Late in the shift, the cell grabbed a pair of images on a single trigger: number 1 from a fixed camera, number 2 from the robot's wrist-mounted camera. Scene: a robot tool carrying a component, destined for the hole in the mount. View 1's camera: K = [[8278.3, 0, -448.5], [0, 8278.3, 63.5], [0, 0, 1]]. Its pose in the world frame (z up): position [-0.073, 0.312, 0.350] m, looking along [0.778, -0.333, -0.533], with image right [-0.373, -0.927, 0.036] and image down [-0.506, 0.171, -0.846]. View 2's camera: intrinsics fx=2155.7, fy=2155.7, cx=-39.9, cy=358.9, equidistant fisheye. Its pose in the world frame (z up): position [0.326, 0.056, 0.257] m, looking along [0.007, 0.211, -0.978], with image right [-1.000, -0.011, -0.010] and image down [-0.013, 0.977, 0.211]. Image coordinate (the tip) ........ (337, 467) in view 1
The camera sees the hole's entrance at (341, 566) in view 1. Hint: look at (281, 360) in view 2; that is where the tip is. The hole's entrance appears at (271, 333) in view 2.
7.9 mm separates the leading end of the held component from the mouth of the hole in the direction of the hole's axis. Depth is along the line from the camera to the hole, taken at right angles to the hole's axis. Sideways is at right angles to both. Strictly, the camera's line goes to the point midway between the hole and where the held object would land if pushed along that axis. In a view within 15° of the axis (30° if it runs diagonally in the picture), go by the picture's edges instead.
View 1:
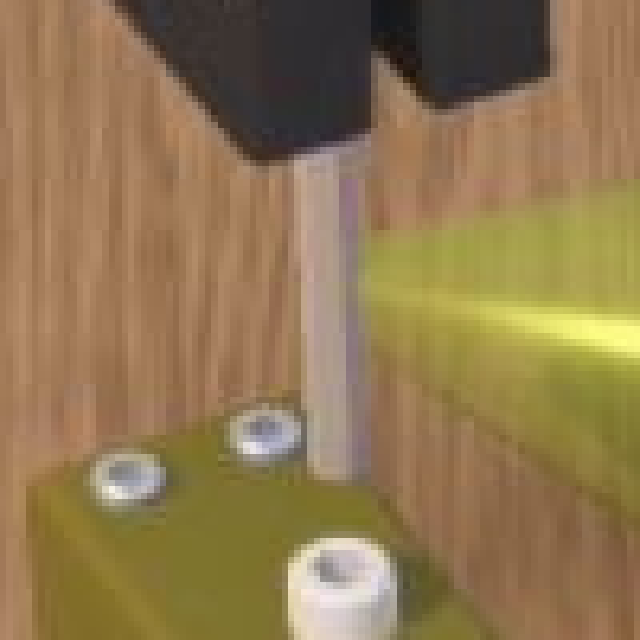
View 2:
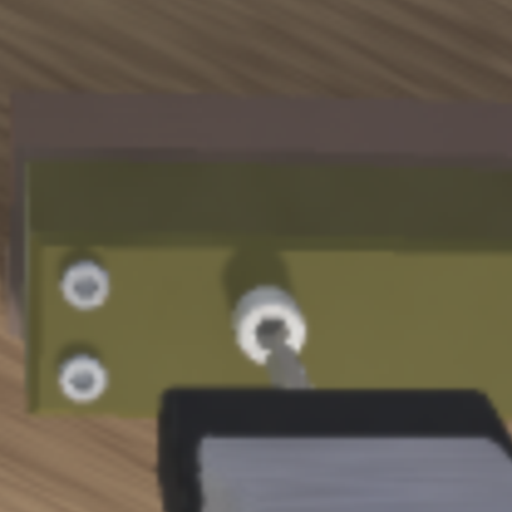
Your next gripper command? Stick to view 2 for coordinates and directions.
It's lined up and straight, so push it straight in.
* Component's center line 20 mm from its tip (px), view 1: (326, 209)
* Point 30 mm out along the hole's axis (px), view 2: (314, 446)
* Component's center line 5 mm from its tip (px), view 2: (289, 378)
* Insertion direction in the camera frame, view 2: [0.01, -0.34, 0.94]
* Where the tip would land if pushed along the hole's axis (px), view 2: (271, 333)
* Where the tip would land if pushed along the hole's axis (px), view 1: (340, 566)
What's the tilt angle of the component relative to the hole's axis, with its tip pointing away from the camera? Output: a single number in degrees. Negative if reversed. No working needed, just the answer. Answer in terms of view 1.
1
